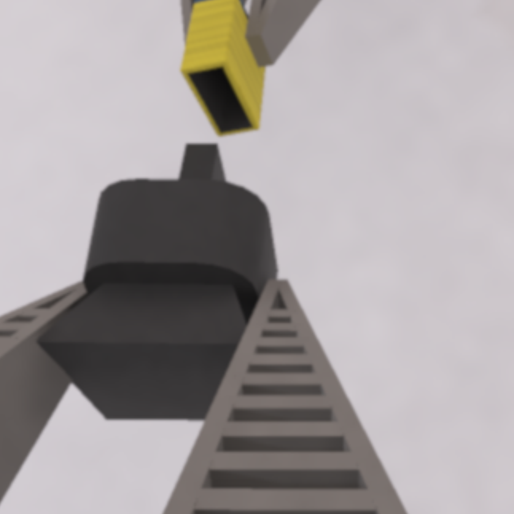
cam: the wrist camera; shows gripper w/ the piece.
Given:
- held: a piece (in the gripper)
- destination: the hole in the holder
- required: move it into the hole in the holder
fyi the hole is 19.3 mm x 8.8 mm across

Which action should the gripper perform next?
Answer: Roll the piece 14° counterclockwise, as seen from its back end. Move the piece 0.7 mm right and 18.4 mm closer to the camera. Then slide it straight in.

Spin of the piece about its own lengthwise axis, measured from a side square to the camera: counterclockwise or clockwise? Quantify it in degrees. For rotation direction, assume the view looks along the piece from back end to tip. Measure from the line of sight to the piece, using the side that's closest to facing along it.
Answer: counterclockwise, 16°

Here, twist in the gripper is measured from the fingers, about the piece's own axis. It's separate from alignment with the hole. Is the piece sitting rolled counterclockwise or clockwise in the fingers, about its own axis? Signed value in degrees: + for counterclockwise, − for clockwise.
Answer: -1
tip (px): [208, 167]
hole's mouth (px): [221, 101]
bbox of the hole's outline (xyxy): [186, 65, 253, 133]
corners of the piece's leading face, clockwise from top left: [187, 142], [217, 143], [228, 189], [200, 189]
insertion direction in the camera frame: [-0.02, -0.83, 0.55]
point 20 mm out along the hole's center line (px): [212, 163]
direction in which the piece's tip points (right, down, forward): [0.00, -0.84, 0.55]
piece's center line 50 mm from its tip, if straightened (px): [181, 342]
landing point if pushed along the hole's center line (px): [211, 153]
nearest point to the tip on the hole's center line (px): [219, 116]
